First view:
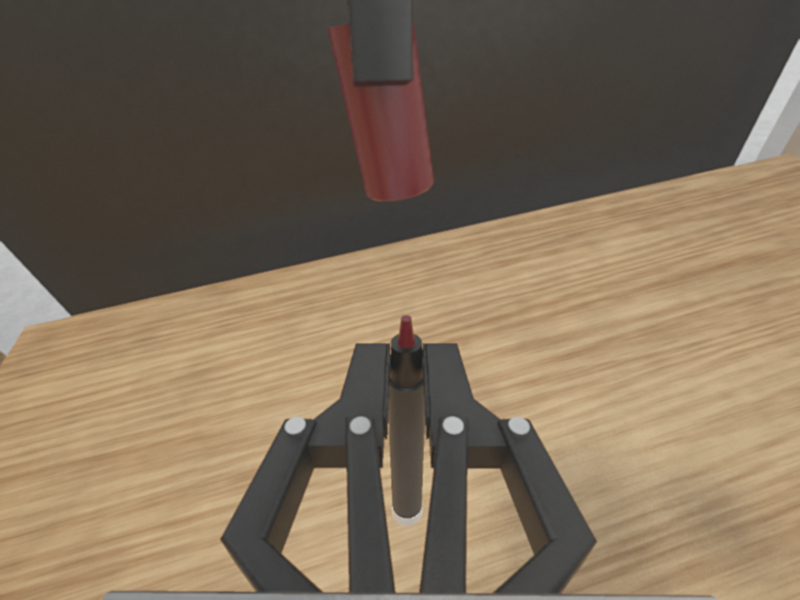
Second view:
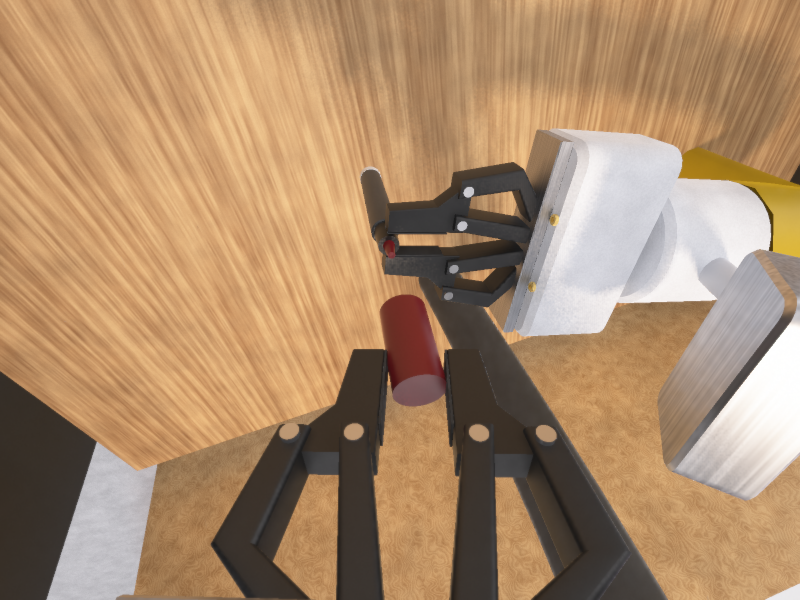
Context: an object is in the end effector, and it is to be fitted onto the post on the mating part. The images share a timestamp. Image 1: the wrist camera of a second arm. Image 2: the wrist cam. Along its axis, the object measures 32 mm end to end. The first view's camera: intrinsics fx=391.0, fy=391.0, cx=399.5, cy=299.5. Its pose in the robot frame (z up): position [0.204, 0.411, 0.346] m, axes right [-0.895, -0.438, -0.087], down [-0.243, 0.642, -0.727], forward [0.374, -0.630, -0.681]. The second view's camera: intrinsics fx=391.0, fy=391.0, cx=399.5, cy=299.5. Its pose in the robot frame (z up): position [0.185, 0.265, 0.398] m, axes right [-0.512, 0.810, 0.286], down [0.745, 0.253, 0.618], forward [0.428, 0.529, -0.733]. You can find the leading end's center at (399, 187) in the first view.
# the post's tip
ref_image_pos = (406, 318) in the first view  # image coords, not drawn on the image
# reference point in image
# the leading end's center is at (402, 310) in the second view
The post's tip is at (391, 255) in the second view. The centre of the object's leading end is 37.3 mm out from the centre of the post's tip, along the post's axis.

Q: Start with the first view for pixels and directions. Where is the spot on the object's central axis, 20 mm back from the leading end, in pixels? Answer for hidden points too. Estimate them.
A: (382, 92)

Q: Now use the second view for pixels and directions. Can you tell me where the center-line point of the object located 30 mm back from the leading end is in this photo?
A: (418, 384)

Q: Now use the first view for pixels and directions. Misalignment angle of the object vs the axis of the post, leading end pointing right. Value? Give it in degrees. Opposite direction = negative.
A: 9

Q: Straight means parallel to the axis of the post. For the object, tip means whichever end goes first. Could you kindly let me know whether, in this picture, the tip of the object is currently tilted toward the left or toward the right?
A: The tip is tilted toward the right.

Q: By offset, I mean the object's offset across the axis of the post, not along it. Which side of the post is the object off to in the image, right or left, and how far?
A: Left, 1.4 mm

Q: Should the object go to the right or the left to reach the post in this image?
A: The right

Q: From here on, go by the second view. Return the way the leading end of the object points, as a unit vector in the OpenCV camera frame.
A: [-0.15, -0.69, 0.71]

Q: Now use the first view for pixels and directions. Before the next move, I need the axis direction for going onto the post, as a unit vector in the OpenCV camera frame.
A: [0.01, 0.82, 0.57]

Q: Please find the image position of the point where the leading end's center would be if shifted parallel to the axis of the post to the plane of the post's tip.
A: (401, 316)

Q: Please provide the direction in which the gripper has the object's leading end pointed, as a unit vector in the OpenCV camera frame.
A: [0.17, 0.80, 0.57]

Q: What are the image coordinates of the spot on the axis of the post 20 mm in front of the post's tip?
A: (405, 255)

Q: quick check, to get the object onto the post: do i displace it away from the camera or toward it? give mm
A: toward the camera, 1.0 mm

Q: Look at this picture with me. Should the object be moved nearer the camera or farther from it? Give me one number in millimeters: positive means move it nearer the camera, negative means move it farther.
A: +1.0 mm

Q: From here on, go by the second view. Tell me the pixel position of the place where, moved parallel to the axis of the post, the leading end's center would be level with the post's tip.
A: (388, 258)

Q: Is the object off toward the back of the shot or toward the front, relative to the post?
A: Toward the back

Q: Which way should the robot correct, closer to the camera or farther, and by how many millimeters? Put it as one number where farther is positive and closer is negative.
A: -1.0 mm
